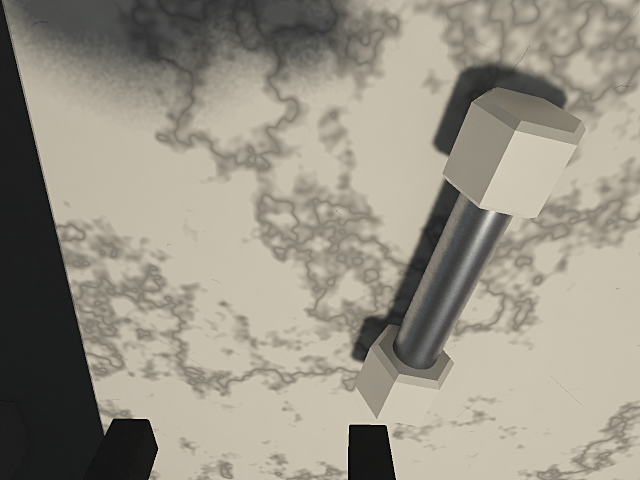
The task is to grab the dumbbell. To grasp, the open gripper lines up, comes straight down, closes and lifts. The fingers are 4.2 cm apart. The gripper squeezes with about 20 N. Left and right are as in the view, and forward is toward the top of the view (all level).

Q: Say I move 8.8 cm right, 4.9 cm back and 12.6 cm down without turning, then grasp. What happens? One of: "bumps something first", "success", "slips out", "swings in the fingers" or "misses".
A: bumps something first
